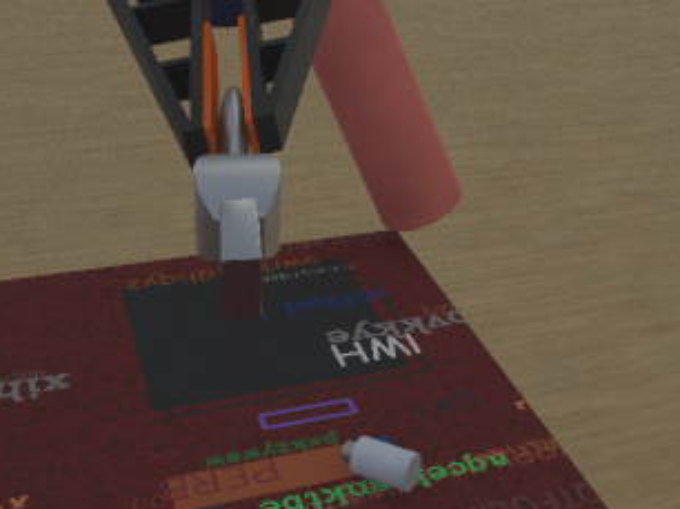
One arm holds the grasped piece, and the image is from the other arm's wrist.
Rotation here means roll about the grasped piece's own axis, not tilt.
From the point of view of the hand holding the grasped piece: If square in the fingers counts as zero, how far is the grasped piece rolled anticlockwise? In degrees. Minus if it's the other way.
12

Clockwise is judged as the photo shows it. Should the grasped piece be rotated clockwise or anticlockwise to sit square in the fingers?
Anticlockwise

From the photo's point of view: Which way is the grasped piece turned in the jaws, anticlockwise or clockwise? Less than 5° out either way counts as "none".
Clockwise

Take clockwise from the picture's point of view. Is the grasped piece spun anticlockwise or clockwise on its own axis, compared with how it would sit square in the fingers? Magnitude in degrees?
12° clockwise
